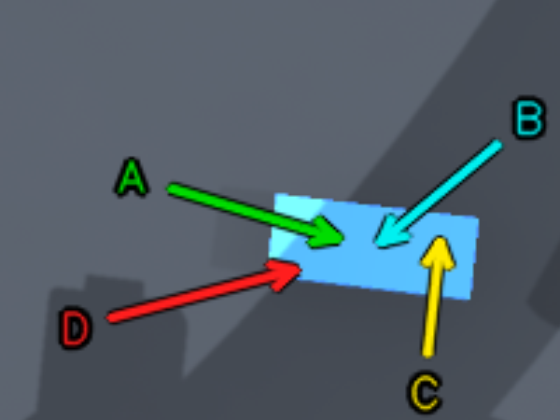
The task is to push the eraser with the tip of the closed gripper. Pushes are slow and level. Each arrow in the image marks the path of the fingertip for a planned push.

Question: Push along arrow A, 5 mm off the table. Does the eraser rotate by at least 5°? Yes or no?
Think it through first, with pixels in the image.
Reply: The push goes from [171, 188] to [336, 238].
In the image, it goes mostly right.
The center of mass is at [371, 247].
The push's line passes through the center of mass.
Pushing right, through the center of mass, slides it with almost no turn.
Answer: No
